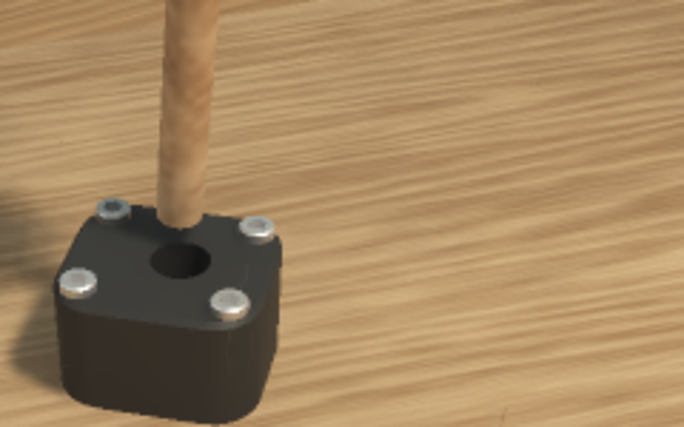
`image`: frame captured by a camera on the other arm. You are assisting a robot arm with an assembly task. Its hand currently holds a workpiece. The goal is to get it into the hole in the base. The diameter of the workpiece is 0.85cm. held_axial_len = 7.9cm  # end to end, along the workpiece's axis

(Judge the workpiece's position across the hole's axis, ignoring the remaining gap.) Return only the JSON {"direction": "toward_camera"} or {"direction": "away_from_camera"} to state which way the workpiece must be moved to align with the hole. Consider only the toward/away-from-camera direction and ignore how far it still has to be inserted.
{"direction": "toward_camera"}

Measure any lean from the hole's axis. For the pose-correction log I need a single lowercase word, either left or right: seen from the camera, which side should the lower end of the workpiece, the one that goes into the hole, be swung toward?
right

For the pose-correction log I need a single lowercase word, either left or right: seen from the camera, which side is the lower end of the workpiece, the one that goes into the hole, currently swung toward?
left

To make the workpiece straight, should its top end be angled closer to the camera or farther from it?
It should be angled farther from the camera.

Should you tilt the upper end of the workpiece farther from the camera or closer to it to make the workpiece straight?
farther

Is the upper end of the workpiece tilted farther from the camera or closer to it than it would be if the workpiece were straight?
closer
